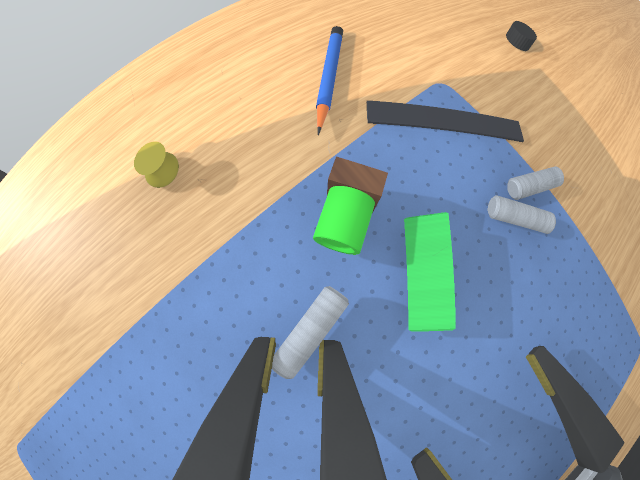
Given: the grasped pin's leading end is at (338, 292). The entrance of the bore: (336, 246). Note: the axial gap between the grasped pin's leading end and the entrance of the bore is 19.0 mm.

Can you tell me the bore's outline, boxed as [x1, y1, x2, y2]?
[321, 240, 351, 252]
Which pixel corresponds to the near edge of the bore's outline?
(336, 242)
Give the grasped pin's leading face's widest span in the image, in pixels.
23
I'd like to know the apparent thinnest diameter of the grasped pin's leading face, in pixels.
1
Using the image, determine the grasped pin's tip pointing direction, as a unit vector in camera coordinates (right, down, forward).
[0.59, -0.79, 0.16]
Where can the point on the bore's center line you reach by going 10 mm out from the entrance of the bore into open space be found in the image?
(329, 267)
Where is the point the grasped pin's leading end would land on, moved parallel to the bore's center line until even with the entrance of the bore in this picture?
(351, 253)
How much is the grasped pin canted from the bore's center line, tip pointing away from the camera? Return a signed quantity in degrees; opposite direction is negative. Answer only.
-1
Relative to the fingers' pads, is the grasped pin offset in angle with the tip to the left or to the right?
right
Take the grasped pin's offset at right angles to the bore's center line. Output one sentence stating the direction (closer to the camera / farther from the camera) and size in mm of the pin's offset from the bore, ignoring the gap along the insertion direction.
The pin is 5 mm farther from the camera.
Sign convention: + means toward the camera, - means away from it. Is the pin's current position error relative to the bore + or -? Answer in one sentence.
The error is -.
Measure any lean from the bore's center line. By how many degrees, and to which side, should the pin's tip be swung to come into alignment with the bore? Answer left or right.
18 degrees, left
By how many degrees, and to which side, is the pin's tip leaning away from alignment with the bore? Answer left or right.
18 degrees, right
